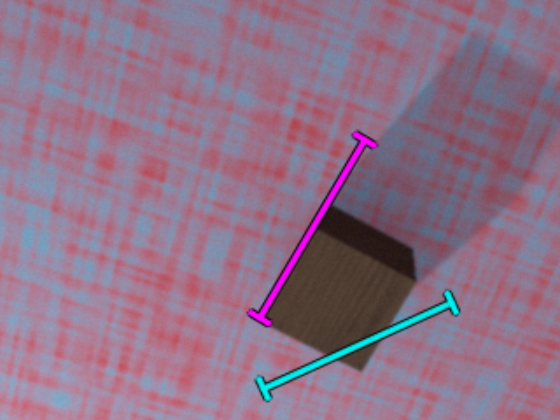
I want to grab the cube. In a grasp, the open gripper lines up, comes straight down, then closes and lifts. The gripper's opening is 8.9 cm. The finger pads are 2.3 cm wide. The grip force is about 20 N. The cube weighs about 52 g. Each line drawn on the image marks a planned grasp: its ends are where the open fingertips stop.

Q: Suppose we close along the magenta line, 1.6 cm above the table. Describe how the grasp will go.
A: It's held firmly, and lifts cleanly.
